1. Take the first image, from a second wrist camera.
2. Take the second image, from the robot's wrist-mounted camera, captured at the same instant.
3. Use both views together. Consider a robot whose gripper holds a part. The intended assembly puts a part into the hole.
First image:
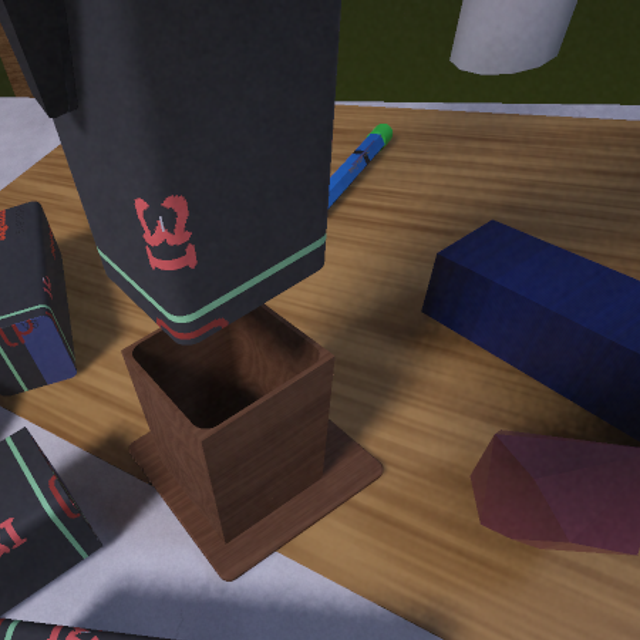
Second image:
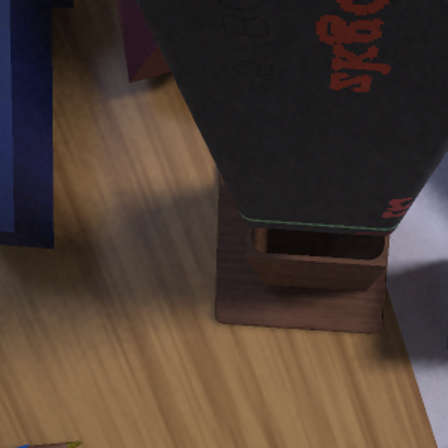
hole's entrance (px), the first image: (220, 353)
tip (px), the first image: (208, 266)
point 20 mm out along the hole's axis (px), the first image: (211, 287)
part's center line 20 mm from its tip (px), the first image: (194, 171)
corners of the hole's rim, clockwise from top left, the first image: (126, 350), (235, 287), (327, 355), (202, 435)
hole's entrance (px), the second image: (321, 185)
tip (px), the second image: (323, 145)
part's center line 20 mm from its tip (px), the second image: (326, 100)
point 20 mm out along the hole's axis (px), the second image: (323, 156)
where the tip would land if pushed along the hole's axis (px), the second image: (321, 184)
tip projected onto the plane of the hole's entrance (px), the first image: (221, 353)

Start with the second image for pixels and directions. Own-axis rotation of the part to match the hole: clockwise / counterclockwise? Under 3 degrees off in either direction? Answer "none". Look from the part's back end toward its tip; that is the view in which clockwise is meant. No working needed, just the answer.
none
